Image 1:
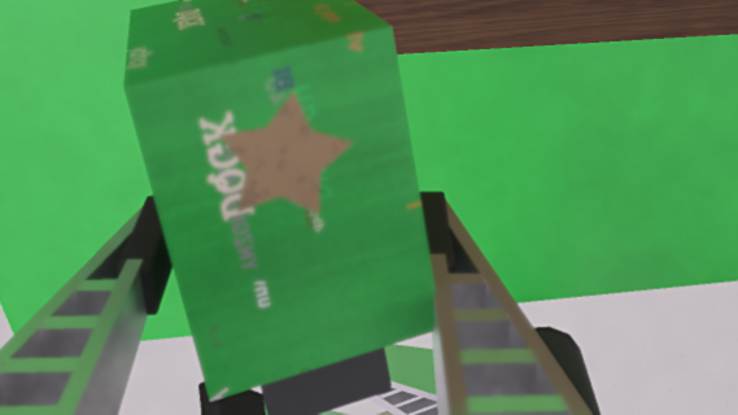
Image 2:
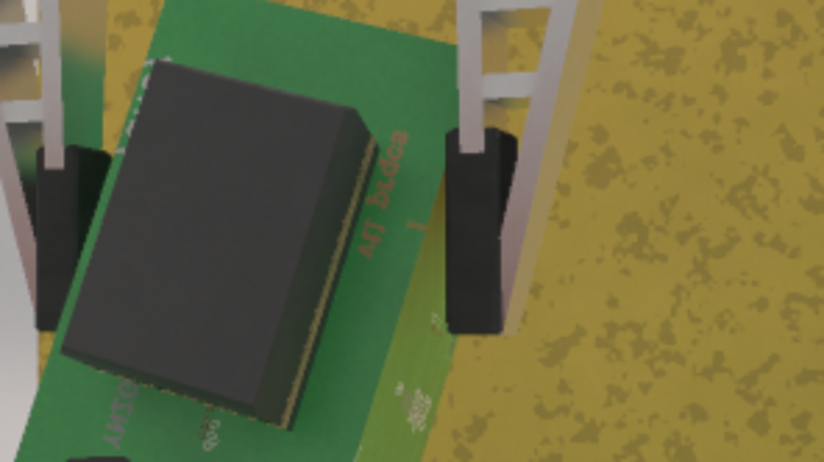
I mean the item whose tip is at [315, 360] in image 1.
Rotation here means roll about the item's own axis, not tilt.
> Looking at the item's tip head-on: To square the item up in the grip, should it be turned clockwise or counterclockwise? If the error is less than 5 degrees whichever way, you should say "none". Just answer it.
Counterclockwise

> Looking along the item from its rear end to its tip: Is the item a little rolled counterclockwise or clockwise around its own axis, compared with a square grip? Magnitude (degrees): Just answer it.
Counterclockwise, 15 degrees
